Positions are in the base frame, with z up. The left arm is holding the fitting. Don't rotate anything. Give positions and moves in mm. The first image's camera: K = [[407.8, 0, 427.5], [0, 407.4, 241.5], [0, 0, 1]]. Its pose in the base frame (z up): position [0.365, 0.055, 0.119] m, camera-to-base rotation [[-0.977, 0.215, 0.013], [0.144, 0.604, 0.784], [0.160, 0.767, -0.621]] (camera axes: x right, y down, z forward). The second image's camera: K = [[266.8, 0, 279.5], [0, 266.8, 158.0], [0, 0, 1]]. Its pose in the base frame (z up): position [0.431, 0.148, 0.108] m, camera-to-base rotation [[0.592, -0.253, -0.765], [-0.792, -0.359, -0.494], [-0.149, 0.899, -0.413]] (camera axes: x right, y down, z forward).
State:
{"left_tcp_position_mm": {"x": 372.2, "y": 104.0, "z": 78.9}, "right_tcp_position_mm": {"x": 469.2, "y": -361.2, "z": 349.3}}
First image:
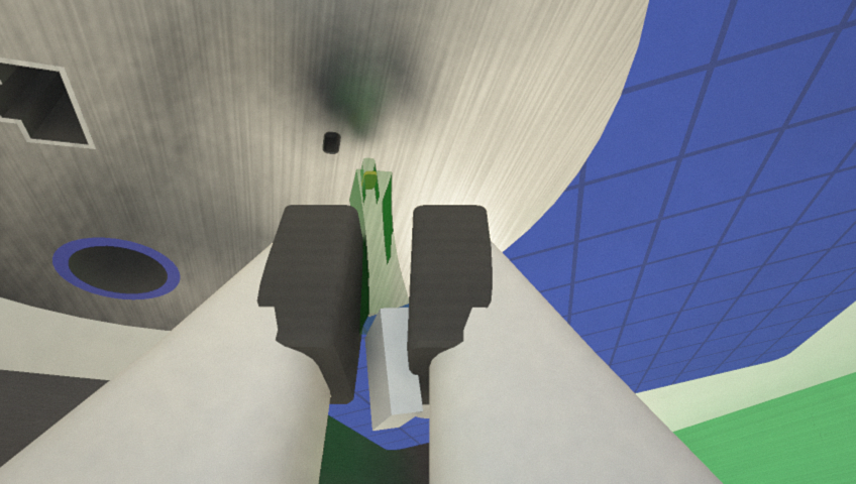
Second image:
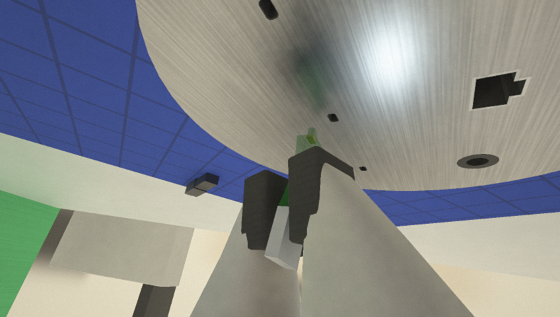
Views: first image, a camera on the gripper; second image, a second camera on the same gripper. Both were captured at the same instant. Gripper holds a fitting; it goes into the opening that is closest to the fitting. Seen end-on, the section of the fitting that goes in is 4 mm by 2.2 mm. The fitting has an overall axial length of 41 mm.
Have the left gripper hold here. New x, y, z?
{"x": 372.2, "y": 104.0, "z": 78.9}

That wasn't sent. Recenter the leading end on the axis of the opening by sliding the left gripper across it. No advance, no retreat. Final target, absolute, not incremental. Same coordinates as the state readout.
{"x": 377.5, "y": 101.0, "z": 78.9}
